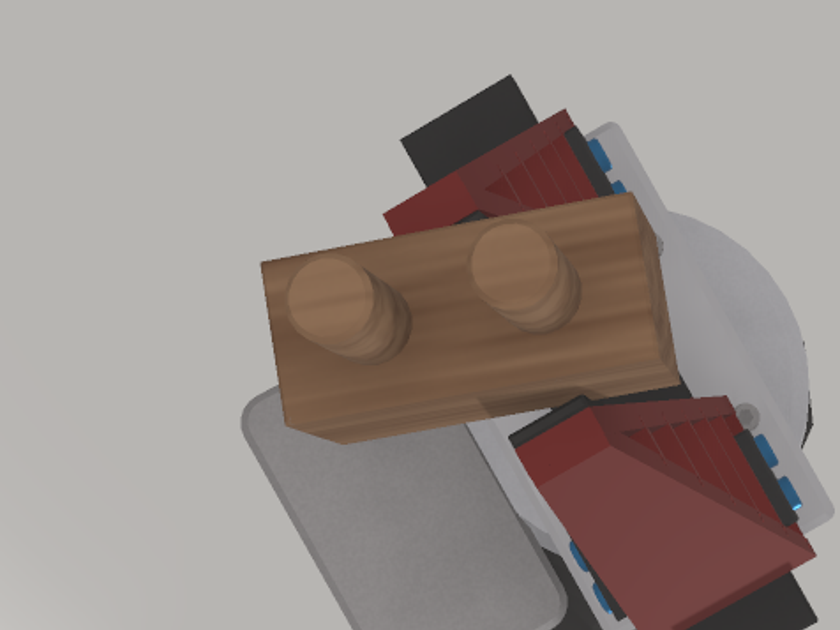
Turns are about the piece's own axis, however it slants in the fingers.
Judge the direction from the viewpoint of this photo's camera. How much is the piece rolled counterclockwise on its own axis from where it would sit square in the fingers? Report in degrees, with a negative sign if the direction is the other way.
-20

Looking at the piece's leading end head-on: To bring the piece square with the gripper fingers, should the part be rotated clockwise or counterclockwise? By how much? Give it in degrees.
20° counterclockwise

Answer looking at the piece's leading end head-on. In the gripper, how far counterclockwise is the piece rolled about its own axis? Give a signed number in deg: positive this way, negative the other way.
-20

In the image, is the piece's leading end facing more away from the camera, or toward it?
toward
